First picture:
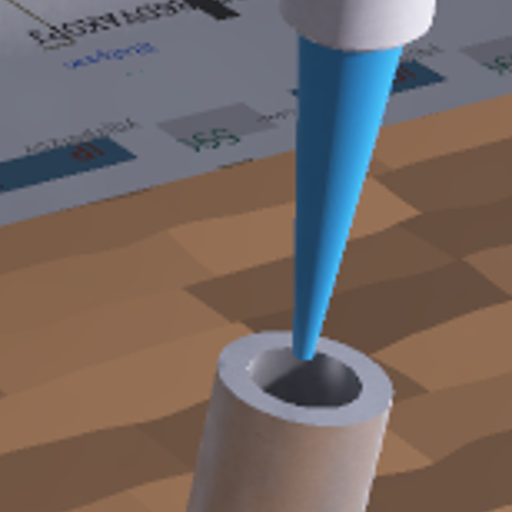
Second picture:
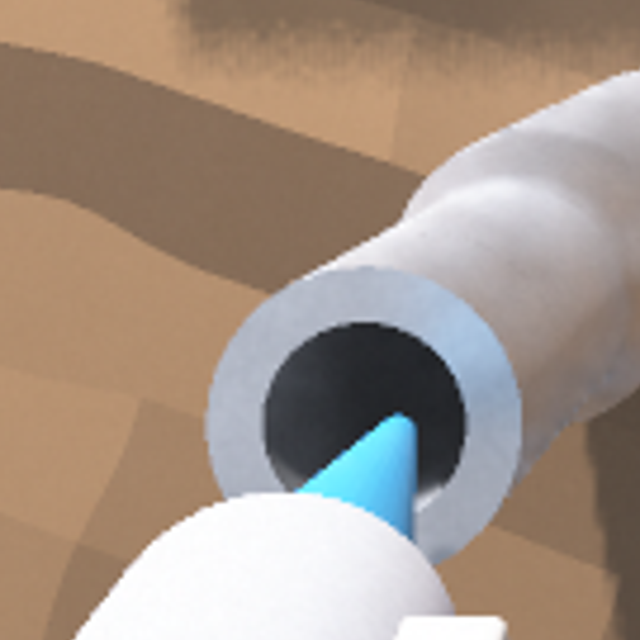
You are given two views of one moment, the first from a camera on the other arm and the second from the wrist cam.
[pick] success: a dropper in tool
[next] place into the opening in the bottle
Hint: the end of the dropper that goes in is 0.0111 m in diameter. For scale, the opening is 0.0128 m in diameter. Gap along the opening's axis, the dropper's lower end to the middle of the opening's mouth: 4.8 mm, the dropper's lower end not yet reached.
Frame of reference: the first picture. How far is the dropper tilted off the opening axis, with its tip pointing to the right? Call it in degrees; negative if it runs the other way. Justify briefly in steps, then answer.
Tip at (302, 354)
30 mm back along its center line: (336, 131)
If it were straight, that would be at (356, 120)
The difference has a component of 17.3 px to the left
At about 9.7 px/mm, that's 17.3 / 9.7 = 1.8 mm
Its back end leans asin(1.8 / 30) = 3° that way, so its tip points to the right
Answer: +3

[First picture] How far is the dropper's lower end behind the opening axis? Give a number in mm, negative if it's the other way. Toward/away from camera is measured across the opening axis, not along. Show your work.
The first picture: tip at (302, 354), opening at (305, 377)
The second picture: tip at (397, 434), opening at (364, 424)
Let g be the gap along the axis, d the offset away from the first picture's camera, and s the offset to the right in the first picture
s ≈ -0.8 mm
In the first picture it looks 2.5 mm out along the axis: 0.86 g + 0.52 d = 2.5
In the second picture it looks -1.1 mm out along the axis: 0.31 g + 0.9 d - 0.3 s = -1.1
Solving: g = 4.8 mm, d = -3.1 mm
Answer: -3.1

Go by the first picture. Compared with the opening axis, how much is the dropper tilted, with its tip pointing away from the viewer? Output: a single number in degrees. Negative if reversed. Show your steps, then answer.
Tip at (302, 354)
30 mm back along its center line: (336, 131)
If it were straight, that would be at (356, 120)
The difference has a component of 13.0 px toward the viewer
At about 4.15 px/mm, that's 13.0 / 4.15 = 3.1 mm
Its back end leans asin(3.1 / 30) = 6° that way, so its tip points away from the viewer
Answer: +6
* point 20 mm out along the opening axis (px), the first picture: (339, 227)
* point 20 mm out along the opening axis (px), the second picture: (273, 500)
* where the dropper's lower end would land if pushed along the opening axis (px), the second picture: (416, 417)
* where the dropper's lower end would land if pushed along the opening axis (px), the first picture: (294, 389)

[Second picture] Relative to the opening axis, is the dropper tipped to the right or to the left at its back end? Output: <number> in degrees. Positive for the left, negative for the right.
-7

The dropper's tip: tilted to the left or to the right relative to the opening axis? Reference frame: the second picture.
left
